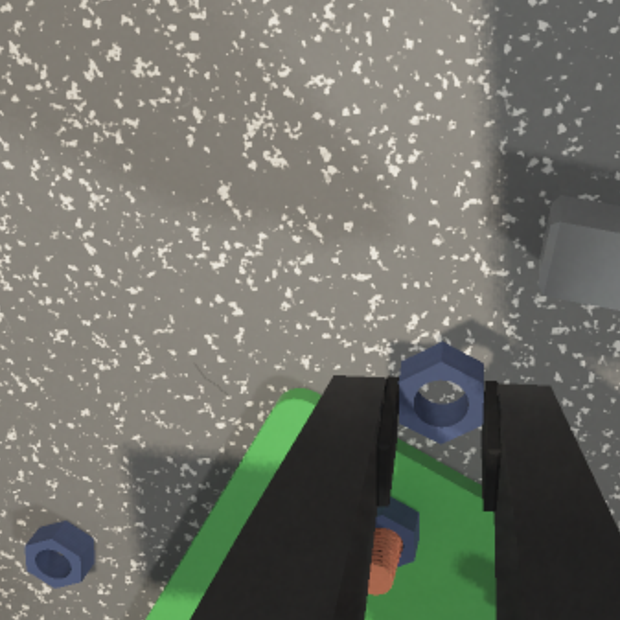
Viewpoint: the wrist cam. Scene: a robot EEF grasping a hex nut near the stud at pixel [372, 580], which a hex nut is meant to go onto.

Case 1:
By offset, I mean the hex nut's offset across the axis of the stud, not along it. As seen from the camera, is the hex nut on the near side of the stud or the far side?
near

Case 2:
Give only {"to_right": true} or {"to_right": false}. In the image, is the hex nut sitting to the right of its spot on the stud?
{"to_right": true}
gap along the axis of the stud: 5.2 mm
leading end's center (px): (442, 381)
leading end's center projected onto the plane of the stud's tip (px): (447, 360)
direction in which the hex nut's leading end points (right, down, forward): [0.02, -0.45, 0.89]
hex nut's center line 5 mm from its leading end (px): (441, 403)
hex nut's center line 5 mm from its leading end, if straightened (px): (436, 403)
